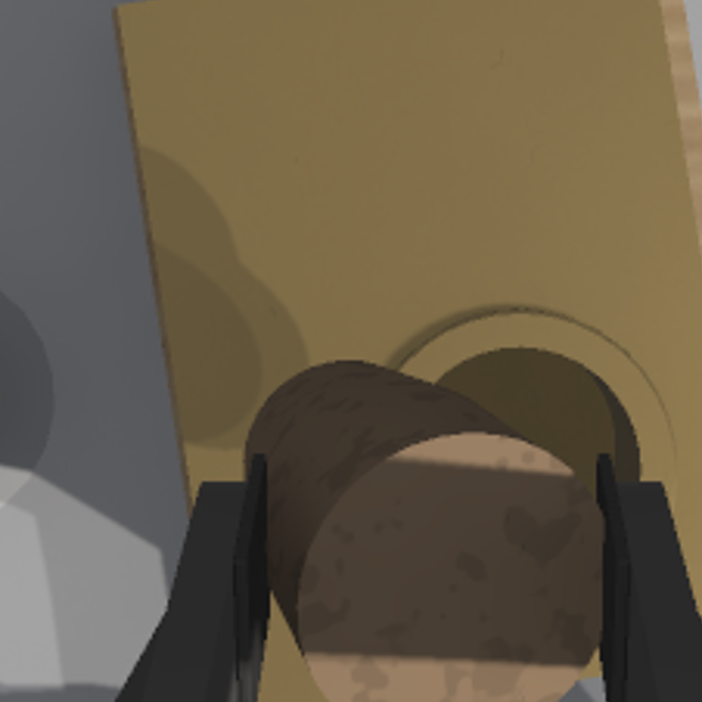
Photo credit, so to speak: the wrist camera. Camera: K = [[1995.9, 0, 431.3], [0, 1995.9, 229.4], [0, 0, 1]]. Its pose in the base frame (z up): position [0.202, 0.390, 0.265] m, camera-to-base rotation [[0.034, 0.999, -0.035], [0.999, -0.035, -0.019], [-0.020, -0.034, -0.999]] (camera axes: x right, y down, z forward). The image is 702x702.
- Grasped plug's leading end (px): (341, 457)
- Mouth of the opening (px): (519, 468)
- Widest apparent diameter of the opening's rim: 243 px
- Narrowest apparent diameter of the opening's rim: 240 px
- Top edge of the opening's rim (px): (519, 347)
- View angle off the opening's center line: 5°
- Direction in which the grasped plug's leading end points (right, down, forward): [-0.30, -0.19, 0.94]
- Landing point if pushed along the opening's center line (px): (350, 445)
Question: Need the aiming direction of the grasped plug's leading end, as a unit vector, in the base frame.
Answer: [-0.23, -0.31, -0.92]
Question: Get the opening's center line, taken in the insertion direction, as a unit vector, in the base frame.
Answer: [0.00, 0.00, -1.00]
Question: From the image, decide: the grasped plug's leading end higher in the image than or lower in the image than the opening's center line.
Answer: Higher
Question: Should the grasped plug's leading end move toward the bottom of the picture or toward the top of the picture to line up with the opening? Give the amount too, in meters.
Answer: 0.0022 m down
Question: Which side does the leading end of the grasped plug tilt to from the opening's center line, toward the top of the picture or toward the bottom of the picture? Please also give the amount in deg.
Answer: 13° up
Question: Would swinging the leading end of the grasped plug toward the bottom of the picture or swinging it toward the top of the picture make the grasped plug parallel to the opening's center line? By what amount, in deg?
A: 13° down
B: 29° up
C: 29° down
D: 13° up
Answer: A
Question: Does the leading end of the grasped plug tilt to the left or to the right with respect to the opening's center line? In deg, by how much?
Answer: 18° left
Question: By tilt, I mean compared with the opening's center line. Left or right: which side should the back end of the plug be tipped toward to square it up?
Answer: Left
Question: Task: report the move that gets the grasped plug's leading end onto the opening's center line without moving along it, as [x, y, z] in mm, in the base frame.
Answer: [2.8, 16.7, 0.0]
